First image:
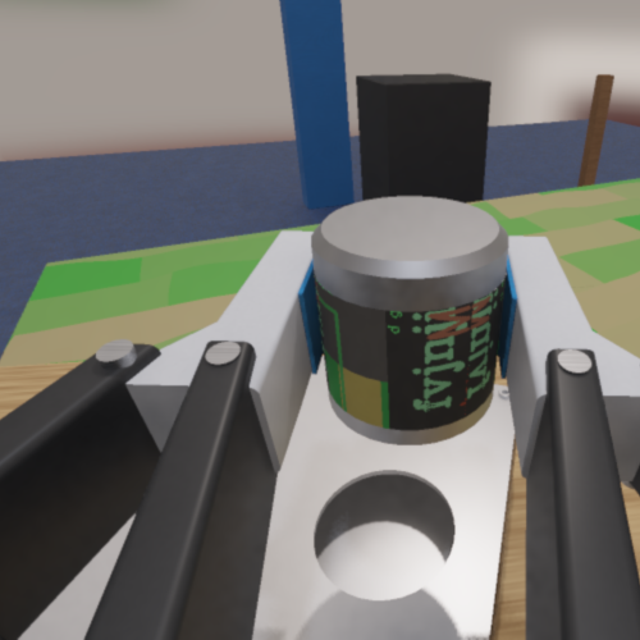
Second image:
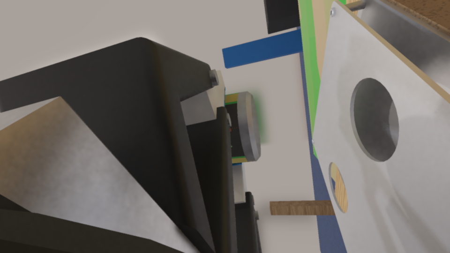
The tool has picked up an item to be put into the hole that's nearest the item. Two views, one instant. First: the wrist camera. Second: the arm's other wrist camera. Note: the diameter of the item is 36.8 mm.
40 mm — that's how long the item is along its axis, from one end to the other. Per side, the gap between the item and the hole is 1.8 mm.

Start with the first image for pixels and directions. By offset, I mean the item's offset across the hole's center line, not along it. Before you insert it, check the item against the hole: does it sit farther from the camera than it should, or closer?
Closer
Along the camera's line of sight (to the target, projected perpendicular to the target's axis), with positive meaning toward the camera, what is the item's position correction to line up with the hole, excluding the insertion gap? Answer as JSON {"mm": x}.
{"mm": -3.8}
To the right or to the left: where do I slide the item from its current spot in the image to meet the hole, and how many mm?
To the left, 7.6 mm
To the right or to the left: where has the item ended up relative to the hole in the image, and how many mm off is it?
To the right, 7.6 mm
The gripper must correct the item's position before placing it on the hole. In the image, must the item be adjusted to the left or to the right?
To the left
